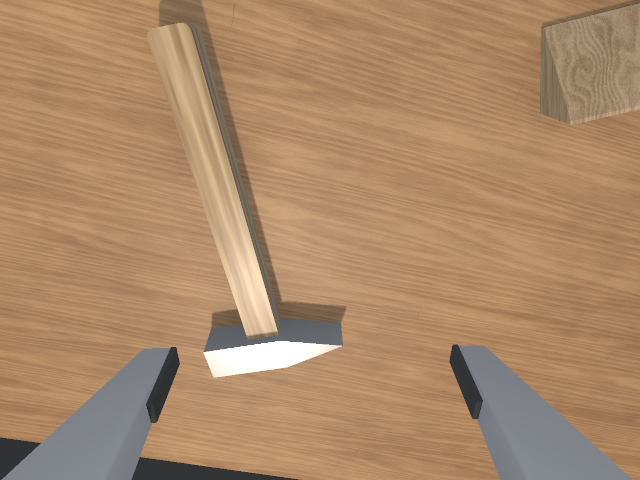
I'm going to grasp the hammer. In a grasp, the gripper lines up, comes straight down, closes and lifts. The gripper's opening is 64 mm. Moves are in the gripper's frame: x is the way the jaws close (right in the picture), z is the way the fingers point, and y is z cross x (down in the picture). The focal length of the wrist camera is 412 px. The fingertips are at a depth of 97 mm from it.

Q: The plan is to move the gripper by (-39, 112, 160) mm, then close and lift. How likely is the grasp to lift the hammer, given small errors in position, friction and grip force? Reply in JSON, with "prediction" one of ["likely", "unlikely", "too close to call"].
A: {"prediction": "likely"}

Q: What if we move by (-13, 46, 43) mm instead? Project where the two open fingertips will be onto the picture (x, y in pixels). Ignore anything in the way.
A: (195, 367) and (364, 365)

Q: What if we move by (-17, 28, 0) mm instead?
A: (132, 434) and (373, 431)
